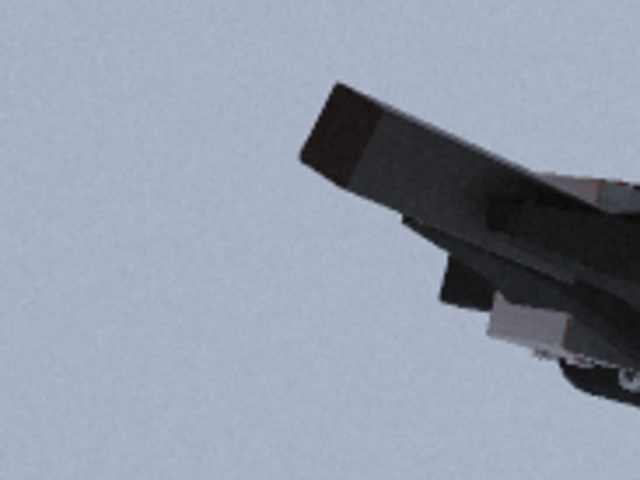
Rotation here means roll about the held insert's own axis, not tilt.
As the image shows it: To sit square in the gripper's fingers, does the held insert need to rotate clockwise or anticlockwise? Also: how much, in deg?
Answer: anticlockwise, 17°
